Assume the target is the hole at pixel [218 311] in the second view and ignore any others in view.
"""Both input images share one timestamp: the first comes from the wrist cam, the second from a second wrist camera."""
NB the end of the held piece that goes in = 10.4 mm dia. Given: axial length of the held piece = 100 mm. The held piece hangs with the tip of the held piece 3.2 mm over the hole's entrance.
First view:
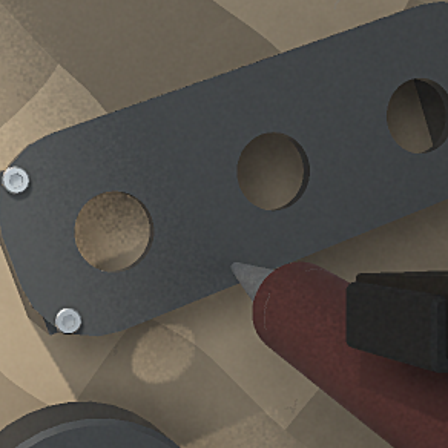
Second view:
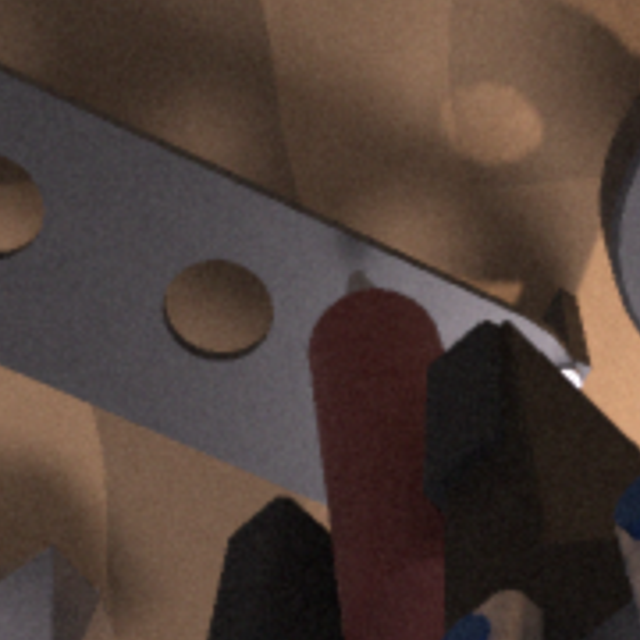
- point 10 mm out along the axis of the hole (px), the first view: x=293, y=171
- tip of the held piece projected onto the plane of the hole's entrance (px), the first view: x=230, y=266
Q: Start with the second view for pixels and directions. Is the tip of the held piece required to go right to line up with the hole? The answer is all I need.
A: no
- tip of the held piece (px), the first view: x=236, y=267
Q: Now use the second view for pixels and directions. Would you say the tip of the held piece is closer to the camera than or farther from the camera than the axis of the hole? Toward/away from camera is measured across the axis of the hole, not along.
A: closer
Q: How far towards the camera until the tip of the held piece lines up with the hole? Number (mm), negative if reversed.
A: -9.3
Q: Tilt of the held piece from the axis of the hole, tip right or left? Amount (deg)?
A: 4.4 degrees left
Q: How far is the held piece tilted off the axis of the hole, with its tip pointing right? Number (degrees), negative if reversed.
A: -4.4
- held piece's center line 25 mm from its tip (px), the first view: x=285, y=300
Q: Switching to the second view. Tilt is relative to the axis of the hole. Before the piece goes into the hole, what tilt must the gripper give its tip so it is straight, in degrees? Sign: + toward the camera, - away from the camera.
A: +6.2°
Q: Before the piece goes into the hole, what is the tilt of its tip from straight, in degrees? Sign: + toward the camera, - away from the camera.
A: -6.2°
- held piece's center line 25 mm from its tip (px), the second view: x=371, y=337
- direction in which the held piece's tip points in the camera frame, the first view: [-0.32, -0.22, 0.92]
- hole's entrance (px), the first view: x=273, y=171
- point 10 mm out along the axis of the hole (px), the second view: x=210, y=341
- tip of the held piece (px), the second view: x=357, y=277
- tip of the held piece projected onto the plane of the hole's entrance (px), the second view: x=358, y=268
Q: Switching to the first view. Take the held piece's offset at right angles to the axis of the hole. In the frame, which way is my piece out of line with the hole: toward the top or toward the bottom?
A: bottom
